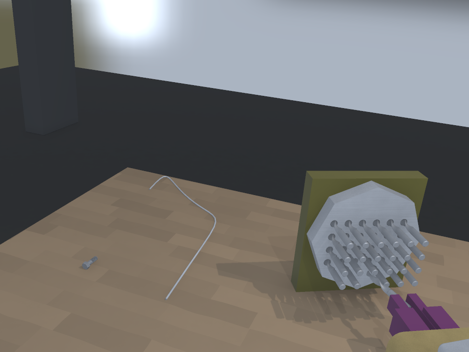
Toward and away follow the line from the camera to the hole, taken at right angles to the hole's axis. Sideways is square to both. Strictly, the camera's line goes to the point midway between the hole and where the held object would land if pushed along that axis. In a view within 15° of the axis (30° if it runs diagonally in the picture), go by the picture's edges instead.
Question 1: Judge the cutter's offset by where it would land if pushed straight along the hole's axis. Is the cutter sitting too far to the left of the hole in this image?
No
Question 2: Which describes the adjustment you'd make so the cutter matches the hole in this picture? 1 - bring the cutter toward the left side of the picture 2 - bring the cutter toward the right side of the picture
1
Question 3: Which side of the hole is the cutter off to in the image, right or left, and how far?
Right, 5 mm
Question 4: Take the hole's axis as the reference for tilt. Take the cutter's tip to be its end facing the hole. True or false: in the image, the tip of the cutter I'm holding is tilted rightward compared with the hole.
False
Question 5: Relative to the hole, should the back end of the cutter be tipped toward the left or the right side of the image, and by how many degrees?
Toward the left side, 11.2 degrees
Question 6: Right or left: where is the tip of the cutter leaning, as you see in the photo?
left
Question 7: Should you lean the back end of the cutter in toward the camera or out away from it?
toward
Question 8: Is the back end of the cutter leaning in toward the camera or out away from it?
away
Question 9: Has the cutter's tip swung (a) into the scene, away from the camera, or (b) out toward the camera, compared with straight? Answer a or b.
b
